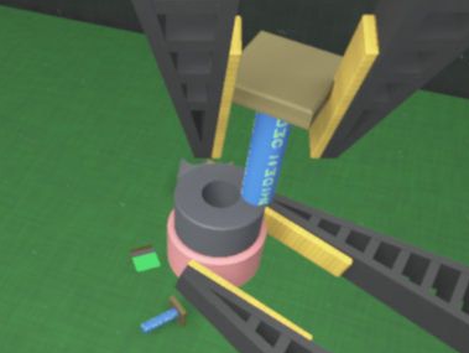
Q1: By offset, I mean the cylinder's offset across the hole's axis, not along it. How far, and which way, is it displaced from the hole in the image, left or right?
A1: 8.8 mm right
